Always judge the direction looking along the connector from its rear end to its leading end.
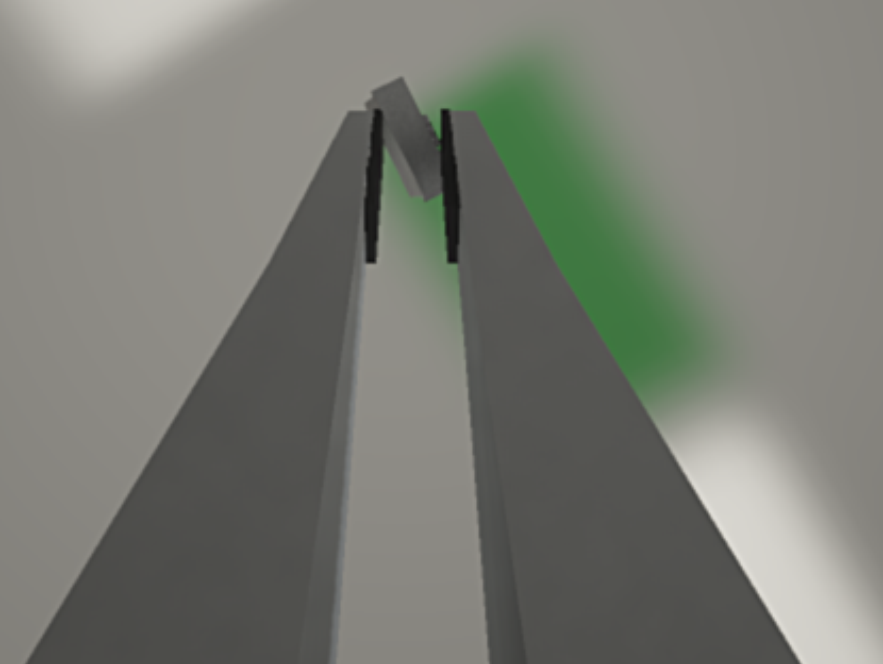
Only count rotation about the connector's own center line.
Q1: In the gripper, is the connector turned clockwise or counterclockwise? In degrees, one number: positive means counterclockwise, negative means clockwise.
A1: 27
